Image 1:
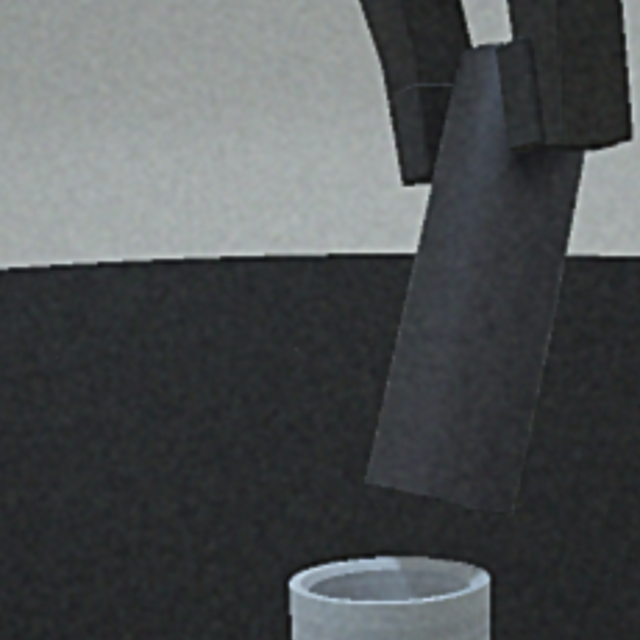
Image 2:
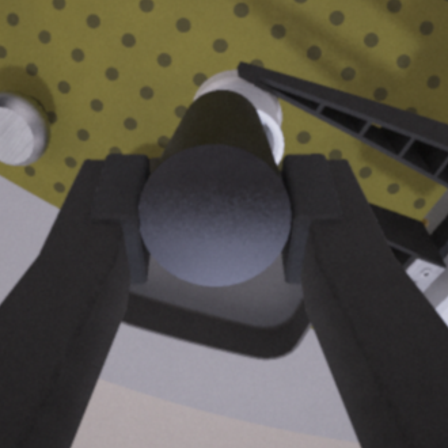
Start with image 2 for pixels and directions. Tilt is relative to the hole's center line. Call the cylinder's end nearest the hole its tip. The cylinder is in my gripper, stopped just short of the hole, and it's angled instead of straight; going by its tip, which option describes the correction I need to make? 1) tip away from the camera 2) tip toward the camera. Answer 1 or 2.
2

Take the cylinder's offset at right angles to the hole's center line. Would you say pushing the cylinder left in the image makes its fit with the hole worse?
Yes

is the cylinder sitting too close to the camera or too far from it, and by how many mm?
too close to the camera, 11 mm

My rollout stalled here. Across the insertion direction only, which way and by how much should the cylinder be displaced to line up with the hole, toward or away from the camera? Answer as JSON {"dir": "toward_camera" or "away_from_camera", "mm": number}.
{"dir": "away_from_camera", "mm": 11}
